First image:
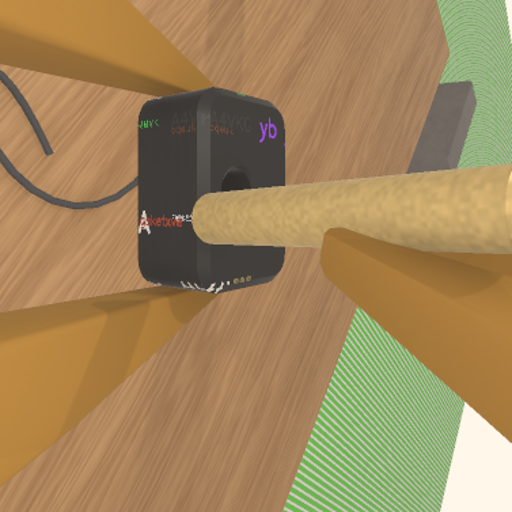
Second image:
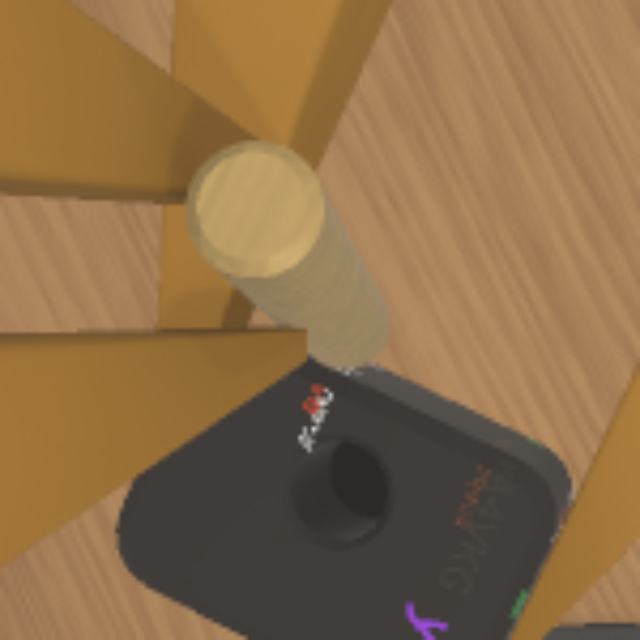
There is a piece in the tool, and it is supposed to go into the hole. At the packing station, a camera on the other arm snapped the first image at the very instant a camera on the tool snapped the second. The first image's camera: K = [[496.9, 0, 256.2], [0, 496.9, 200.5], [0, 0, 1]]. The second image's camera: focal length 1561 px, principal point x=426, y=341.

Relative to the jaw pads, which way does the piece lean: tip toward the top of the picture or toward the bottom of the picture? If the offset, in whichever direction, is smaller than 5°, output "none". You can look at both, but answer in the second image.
down
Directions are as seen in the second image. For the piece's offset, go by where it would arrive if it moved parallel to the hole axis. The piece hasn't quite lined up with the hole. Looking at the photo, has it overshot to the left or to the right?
It has overshot to the right.
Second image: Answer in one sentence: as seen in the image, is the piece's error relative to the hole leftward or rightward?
Its error is rightward.
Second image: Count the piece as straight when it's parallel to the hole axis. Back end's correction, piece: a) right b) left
b
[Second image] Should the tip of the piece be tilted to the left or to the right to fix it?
The tip should be tilted to the right.
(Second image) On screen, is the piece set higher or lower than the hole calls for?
higher
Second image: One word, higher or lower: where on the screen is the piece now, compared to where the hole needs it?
higher
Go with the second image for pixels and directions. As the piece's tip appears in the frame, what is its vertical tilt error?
Tip tilted down
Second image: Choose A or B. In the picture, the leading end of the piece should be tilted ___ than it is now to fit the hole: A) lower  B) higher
B
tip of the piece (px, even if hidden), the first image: x=210, y=218
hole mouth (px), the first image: x=239, y=193
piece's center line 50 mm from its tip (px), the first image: x=449, y=210
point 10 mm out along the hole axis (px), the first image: x=274, y=192
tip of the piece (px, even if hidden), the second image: x=345, y=324
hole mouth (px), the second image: x=336, y=491
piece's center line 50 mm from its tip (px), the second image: x=273, y=233
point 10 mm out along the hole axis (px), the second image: x=314, y=503
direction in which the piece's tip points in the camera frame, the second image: [0.06, 0.13, 0.99]
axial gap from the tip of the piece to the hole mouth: 7.9 mm
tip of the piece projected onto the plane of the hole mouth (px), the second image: x=362, y=323
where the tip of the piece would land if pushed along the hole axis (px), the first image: x=182, y=217
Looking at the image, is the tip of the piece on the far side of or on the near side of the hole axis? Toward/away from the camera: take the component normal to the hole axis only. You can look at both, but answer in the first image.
near side
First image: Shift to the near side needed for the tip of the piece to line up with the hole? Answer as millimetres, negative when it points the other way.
-18.7
